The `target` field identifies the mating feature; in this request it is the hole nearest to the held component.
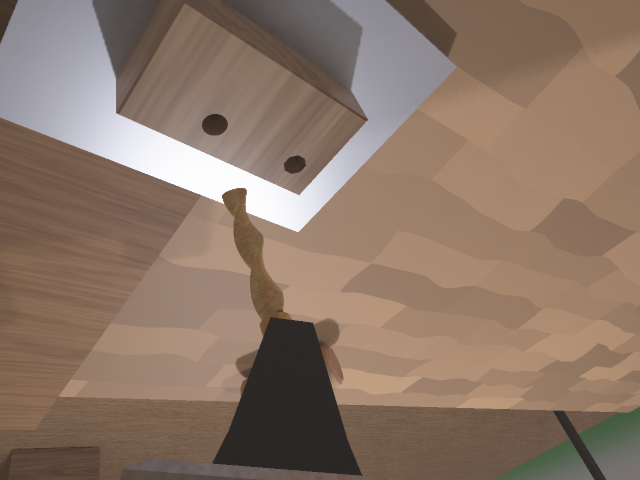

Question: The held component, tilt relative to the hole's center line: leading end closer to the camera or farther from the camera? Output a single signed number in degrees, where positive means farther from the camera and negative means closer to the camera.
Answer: -1.0
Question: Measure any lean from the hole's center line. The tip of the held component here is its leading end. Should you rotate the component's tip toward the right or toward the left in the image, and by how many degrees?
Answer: Toward the right, 3.3°
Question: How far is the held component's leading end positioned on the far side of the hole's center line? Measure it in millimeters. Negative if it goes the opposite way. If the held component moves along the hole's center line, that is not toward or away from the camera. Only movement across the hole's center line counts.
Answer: 0.3
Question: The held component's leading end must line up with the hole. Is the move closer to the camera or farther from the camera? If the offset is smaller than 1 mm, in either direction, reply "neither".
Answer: neither
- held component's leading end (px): (234, 193)
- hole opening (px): (215, 125)
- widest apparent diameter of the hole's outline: 26 px
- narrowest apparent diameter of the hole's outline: 22 px
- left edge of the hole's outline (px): (202, 127)
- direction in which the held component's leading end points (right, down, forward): [-0.32, -0.72, 0.61]
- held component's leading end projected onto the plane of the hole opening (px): (218, 125)
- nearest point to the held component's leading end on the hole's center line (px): (230, 192)
